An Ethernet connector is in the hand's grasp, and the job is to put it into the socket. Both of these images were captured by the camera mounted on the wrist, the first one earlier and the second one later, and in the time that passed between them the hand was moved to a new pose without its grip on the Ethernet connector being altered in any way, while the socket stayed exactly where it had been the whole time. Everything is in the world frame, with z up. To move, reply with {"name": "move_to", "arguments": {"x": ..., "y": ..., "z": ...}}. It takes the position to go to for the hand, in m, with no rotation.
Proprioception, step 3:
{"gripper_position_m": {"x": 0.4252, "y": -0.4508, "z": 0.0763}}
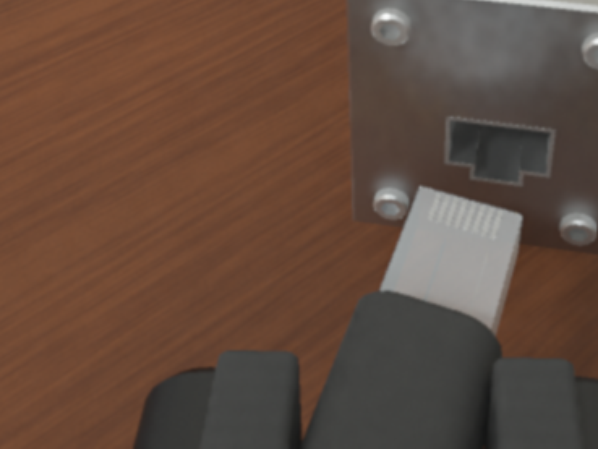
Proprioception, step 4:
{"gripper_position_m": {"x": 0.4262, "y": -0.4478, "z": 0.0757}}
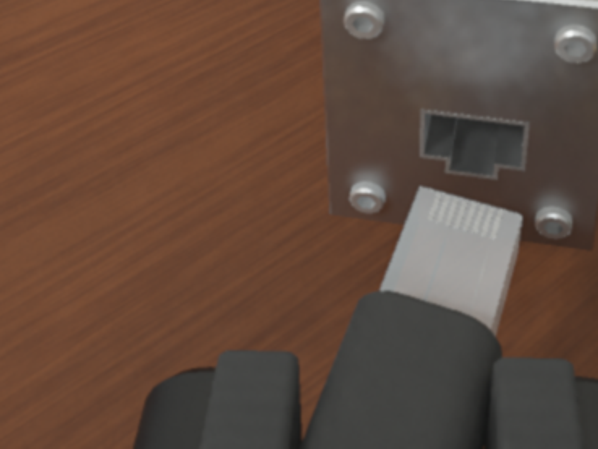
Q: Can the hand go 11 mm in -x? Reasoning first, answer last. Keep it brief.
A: Now at {"x": 0.4262, "y": -0.4478, "z": 0.0757}
Move by {"x": -0.0110, "y": 0.0000, "z": 0.0000}
x: 0.4262 - 0.0110 = 0.4152
y: -0.4478 + 0.0000 = -0.4478
z: 0.0757 + 0.0000 = 0.0757
So: {"name": "move_to", "arguments": {"x": 0.4152, "y": -0.4478, "z": 0.0757}}
